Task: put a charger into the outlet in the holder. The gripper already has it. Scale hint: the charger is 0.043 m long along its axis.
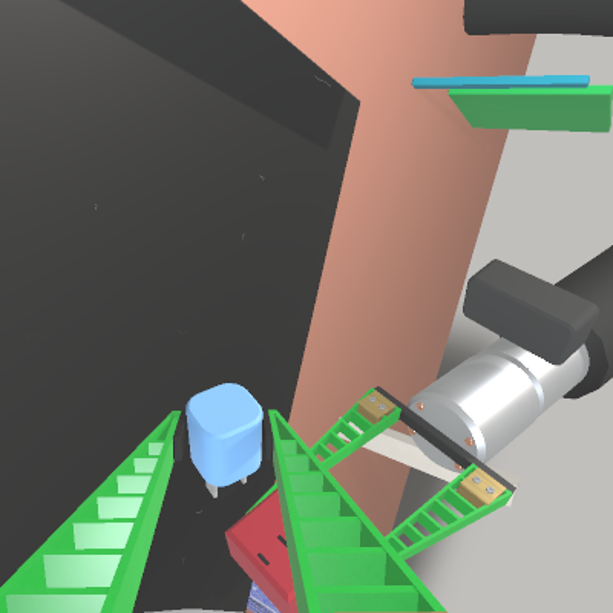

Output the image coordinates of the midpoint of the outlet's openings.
(273, 550)
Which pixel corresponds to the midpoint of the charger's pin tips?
(226, 485)
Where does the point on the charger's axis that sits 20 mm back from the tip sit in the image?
(225, 451)
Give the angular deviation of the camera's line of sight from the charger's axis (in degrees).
35.3
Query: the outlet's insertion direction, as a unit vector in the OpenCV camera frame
[0.11, 0.69, 0.72]
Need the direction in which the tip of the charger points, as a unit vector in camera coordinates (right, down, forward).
[0.01, 0.76, 0.66]
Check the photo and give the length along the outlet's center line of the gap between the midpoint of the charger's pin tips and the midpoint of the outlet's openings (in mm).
59
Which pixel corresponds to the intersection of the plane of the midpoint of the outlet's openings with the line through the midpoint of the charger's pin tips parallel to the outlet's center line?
(241, 549)
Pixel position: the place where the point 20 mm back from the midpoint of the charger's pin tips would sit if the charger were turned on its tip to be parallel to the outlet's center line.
(219, 456)
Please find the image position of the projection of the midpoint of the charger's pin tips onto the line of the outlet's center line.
(265, 485)
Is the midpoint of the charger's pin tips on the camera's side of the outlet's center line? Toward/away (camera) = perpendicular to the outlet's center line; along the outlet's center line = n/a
no
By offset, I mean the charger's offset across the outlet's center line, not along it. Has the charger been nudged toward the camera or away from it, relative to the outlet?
Away from it
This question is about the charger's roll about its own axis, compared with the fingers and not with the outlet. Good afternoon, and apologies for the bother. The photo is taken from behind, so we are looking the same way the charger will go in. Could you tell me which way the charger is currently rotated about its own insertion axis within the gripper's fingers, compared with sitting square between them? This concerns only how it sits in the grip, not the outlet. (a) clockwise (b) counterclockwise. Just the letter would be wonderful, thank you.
b
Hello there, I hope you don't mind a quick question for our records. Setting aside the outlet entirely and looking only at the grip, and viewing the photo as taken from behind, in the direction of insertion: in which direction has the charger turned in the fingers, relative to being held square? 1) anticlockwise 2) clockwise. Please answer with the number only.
1
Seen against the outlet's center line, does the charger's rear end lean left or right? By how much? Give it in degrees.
6.3° right
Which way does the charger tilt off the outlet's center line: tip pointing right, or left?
left
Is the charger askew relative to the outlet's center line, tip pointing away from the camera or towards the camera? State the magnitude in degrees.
4.5° towards
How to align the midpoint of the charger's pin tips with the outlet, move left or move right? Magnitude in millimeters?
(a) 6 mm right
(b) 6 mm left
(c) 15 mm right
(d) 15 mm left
c
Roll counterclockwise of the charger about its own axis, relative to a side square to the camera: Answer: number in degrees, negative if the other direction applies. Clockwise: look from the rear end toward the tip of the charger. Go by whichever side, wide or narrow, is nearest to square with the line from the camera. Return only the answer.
28.3
